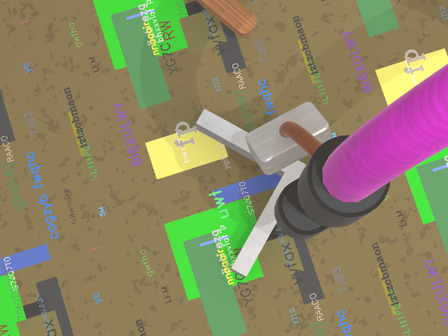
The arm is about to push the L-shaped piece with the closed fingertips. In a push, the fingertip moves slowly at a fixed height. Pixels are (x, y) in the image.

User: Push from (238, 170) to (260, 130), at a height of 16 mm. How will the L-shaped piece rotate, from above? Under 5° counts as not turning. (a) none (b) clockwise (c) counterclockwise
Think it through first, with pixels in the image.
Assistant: In the image, it goes mostly up.
The center of mass is at (257, 184).
The push's line passes left of the center of mass.
Pushing up, left of the center of mass, turns it clockwise.
Answer: b
